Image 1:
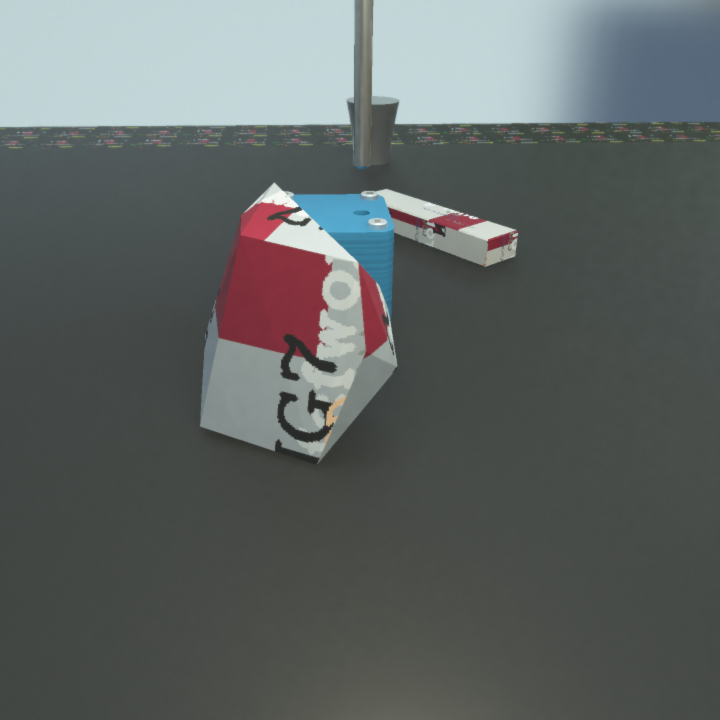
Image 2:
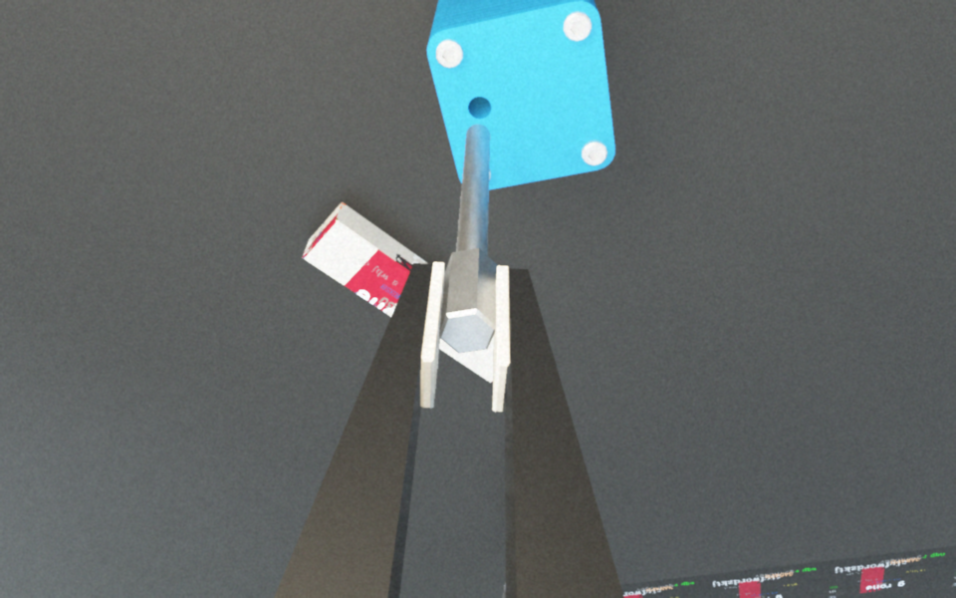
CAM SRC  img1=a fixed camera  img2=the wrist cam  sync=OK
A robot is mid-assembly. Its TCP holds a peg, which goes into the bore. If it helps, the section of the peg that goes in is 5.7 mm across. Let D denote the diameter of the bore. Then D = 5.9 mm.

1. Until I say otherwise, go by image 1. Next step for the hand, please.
It's lined up and straight, so slide it straight in.
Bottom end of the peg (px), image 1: [362, 167]
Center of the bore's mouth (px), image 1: [361, 212]
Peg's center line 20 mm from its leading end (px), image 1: [362, 104]
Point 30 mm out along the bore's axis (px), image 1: [362, 123]
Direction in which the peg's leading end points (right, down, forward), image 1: [-0.01, 0.88, 0.48]
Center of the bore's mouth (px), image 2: [479, 107]
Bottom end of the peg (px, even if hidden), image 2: [478, 133]
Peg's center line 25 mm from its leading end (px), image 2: [475, 183]
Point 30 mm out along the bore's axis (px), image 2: [476, 161]
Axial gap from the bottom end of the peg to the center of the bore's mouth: 15.7 mm
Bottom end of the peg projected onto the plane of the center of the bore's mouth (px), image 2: [479, 107]
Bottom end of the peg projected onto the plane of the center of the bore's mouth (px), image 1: [361, 212]
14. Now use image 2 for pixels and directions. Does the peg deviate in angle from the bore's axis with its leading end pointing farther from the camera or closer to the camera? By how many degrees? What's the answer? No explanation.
0 deg
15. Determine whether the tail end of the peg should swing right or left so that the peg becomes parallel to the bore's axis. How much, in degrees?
0 deg
